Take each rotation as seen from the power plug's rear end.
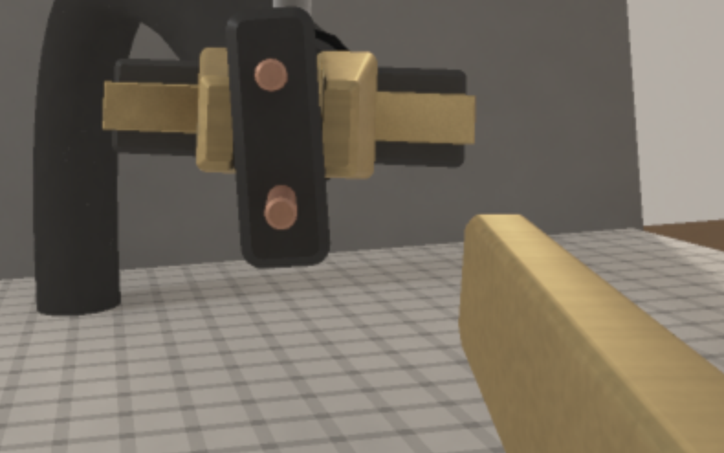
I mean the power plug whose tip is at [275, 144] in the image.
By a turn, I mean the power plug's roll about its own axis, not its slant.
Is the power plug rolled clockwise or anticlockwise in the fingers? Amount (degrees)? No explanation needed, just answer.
clockwise, 6°
